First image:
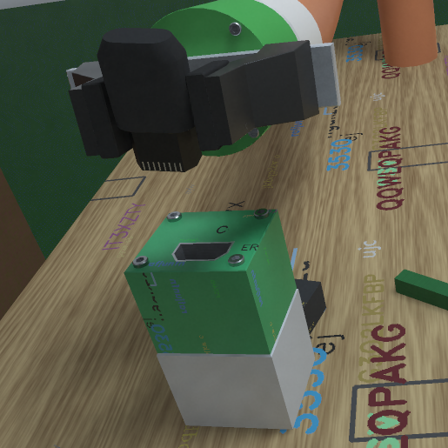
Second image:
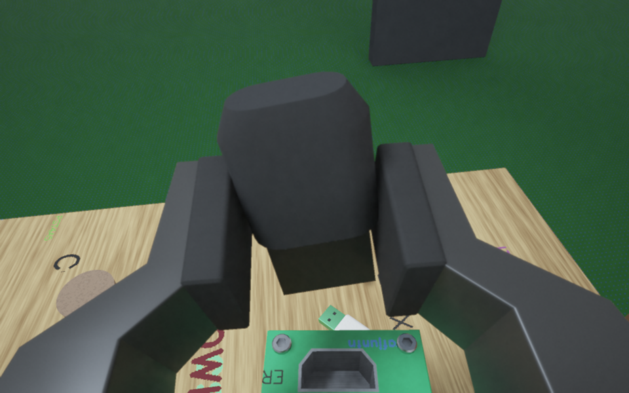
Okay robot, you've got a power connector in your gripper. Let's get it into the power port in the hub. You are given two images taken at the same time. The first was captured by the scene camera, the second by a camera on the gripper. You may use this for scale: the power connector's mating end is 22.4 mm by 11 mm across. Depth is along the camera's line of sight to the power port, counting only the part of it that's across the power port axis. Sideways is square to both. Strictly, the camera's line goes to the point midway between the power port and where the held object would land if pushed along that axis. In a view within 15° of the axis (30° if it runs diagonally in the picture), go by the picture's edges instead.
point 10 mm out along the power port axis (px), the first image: (194, 231)

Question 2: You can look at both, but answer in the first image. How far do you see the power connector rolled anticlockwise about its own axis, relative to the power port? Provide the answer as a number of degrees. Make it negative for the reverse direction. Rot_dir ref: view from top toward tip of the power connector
4
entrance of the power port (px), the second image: (337, 369)
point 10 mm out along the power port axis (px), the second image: (337, 356)

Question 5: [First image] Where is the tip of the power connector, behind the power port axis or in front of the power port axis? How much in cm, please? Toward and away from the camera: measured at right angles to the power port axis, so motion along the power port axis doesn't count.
in front, 0.8 cm

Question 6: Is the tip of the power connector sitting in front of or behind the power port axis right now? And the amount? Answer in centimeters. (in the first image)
in front, 0.8 cm
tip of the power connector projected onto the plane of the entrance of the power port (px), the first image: (201, 261)

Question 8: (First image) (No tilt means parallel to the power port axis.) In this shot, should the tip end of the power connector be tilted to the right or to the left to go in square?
It should be tilted to the right.
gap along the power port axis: 4.4 cm
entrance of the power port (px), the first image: (201, 251)
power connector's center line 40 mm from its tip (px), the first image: (143, 59)
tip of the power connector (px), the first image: (168, 163)
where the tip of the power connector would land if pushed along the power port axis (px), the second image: (328, 347)

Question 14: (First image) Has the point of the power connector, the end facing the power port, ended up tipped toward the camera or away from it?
Away from it

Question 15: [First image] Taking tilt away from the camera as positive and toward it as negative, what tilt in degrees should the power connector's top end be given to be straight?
+10°
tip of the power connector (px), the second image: (327, 271)
